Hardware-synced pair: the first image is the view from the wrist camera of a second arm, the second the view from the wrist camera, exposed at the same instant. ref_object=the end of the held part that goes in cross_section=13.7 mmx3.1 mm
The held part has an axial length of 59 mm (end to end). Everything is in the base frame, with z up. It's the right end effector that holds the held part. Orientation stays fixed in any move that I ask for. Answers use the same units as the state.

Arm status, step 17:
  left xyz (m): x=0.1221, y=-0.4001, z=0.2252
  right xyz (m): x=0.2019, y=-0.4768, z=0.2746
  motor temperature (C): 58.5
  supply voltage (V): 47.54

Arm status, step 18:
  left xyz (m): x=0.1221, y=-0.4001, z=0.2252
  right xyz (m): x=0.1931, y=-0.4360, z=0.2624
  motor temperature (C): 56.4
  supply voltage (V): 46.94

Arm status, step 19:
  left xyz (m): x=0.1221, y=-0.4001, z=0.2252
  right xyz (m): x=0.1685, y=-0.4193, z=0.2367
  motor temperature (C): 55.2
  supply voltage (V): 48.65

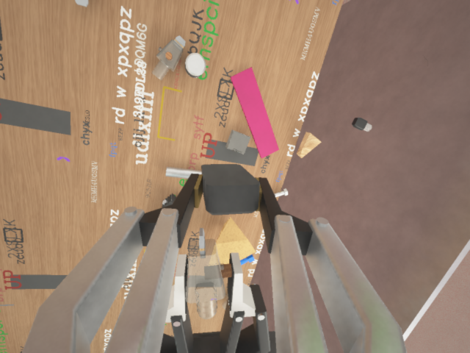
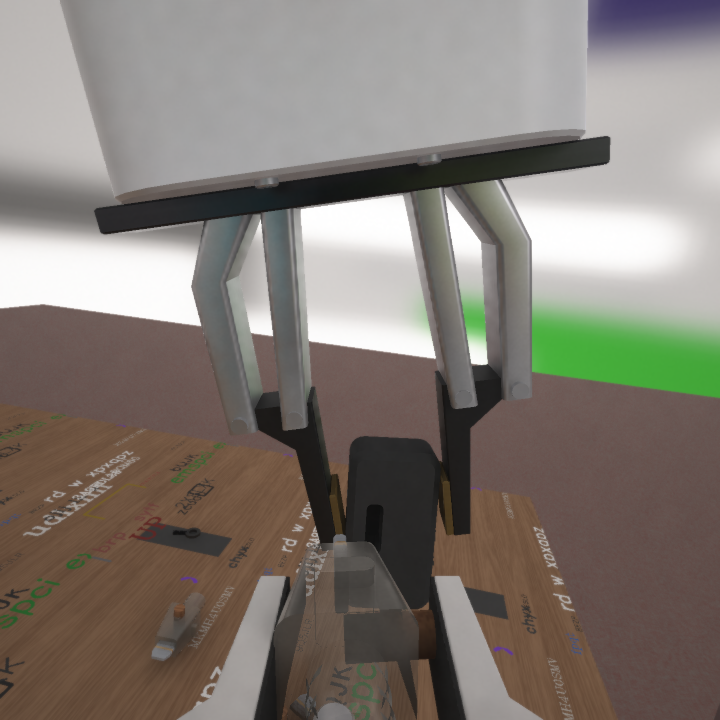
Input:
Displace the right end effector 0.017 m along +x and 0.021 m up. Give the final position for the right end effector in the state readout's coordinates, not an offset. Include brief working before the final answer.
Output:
Now at x=0.1685, y=-0.4193, z=0.2367
Move by x=0.0170, y=0.0000, z=0.0210
x: 0.1685 + 0.0170 = 0.1855
y: -0.4193 + 0.0000 = -0.4193
z: 0.2367 + 0.0210 = 0.2577
=> x=0.1855, y=-0.4193, z=0.2577
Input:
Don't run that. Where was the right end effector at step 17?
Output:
x=0.2019, y=-0.4768, z=0.2746
